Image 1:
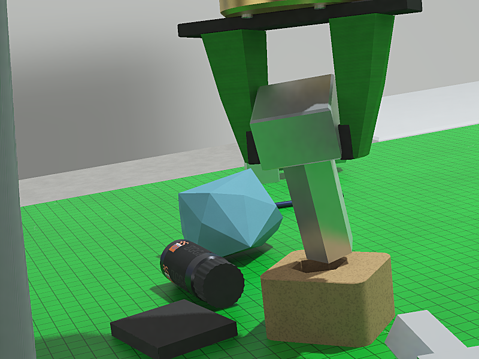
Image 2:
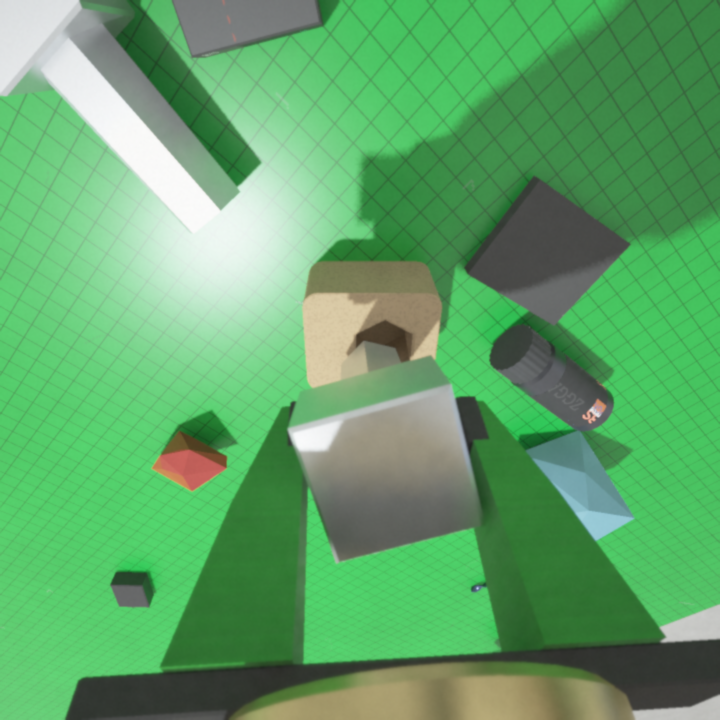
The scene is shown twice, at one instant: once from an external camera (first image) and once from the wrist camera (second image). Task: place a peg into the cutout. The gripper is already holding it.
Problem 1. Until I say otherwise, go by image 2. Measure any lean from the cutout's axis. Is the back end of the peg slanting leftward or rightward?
It slants rightward.
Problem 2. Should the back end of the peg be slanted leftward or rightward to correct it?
It should be slanted leftward.
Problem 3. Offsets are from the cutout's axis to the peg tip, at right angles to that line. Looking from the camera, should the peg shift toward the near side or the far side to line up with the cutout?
Near side
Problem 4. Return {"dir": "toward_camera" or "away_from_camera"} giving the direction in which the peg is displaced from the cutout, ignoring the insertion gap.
{"dir": "away_from_camera"}
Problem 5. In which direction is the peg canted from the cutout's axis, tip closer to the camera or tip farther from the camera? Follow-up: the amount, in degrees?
Farther, 19 degrees
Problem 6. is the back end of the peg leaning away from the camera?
no
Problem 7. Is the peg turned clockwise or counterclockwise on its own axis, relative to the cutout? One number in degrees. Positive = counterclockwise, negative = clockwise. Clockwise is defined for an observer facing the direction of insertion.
+16
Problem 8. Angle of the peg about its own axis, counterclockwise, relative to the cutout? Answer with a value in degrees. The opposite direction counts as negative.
+16
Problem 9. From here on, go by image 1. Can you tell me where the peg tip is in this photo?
(329, 248)
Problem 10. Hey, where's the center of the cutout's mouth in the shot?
(317, 263)
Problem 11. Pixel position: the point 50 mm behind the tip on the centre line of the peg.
(307, 156)
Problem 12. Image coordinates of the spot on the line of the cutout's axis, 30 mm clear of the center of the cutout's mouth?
(311, 201)
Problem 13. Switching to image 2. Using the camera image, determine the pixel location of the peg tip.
(372, 370)
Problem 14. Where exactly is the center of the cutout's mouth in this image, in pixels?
(383, 349)
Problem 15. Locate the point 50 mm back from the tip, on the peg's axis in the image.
(381, 423)
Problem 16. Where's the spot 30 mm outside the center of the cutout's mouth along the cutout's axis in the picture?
(389, 399)
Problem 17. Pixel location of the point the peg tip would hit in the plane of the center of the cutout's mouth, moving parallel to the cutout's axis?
(371, 361)
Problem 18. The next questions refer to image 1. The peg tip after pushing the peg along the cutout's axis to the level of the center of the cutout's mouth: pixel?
(330, 260)
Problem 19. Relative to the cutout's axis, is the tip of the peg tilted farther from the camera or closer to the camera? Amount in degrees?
Farther, 18 degrees
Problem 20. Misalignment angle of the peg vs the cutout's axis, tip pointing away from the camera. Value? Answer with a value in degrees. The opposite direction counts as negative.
+18
